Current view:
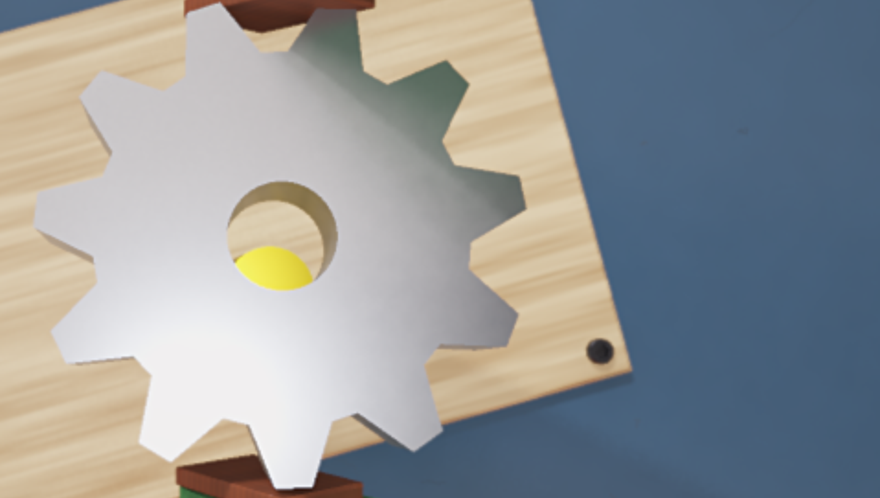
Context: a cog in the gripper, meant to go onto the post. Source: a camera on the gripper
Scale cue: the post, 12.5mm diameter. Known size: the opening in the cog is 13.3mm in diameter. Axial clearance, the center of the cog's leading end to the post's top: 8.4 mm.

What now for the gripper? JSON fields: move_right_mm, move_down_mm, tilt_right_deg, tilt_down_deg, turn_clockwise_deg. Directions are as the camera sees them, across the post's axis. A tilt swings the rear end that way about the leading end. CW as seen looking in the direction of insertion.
{"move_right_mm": 0.4, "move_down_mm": 5.4, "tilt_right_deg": 1, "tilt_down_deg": 6, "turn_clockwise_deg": 0}
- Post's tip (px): (270, 290)
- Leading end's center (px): (273, 250)
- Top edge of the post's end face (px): (270, 246)
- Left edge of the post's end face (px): (226, 290)
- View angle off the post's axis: 5.3°
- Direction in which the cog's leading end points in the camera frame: [-0.02, 0.10, 1.00]
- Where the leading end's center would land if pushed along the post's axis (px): (267, 252)
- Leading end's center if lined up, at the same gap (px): (276, 291)
